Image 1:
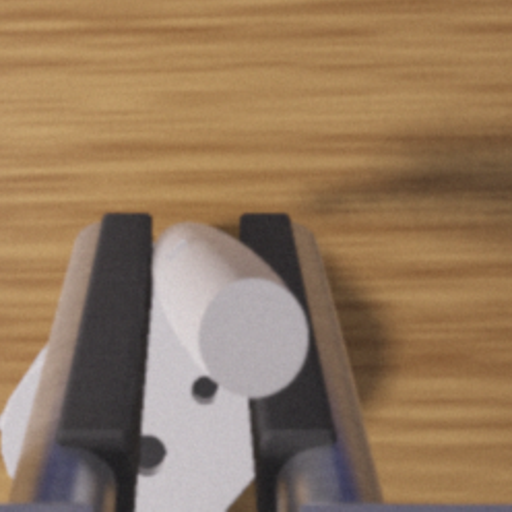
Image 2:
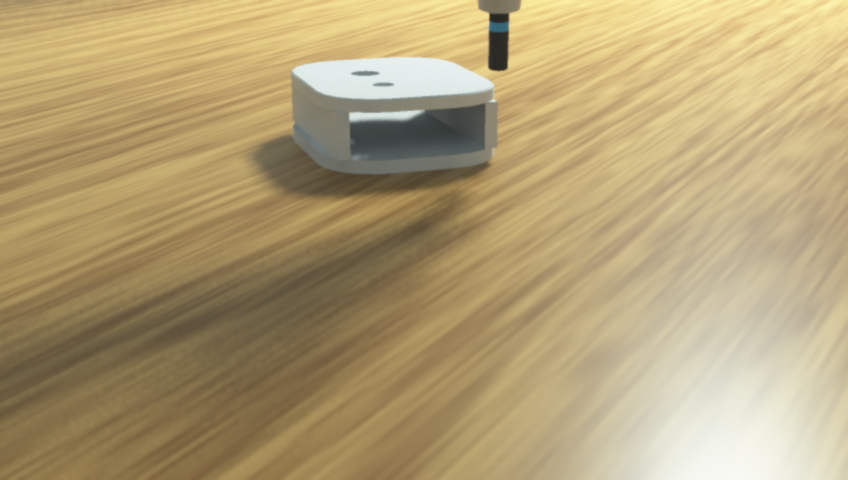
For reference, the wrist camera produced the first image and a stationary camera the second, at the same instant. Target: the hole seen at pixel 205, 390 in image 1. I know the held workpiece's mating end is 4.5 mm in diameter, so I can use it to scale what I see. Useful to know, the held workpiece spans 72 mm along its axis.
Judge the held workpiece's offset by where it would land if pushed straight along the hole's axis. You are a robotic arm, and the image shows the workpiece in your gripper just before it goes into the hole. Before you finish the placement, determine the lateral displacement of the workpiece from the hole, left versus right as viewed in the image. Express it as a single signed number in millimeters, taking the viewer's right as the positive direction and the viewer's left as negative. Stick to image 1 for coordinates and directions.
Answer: -5 mm

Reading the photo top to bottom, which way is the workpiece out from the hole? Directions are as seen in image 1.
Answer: Toward the top

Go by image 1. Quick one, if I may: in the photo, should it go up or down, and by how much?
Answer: Down, 27 mm

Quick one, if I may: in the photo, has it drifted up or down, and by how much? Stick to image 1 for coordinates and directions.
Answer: Up, 27 mm

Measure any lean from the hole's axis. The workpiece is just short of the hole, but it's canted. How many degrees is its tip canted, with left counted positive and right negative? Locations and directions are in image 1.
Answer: +7°

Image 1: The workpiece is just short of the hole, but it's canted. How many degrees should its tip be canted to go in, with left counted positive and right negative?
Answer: -7°

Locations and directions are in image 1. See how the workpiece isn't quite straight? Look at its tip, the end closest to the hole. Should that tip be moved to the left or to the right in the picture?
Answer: Right

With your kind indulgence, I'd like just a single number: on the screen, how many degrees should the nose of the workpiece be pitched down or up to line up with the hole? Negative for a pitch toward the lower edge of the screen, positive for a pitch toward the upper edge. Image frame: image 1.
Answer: +4°
